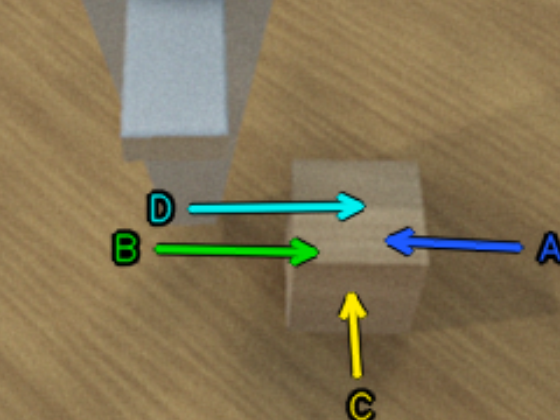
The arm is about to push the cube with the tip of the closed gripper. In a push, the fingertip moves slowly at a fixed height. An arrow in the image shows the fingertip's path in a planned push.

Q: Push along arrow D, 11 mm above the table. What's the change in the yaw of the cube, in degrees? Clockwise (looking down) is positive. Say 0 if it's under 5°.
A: 43
